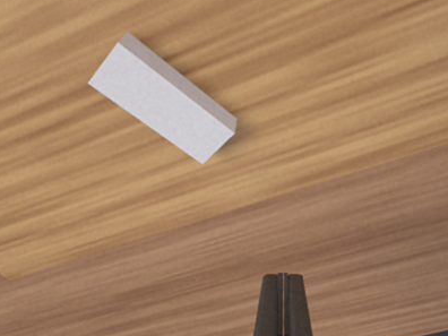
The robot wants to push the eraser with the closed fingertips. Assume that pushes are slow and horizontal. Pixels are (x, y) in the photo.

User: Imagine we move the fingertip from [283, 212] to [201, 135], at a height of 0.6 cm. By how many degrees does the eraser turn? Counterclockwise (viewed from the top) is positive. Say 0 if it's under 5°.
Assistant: 0
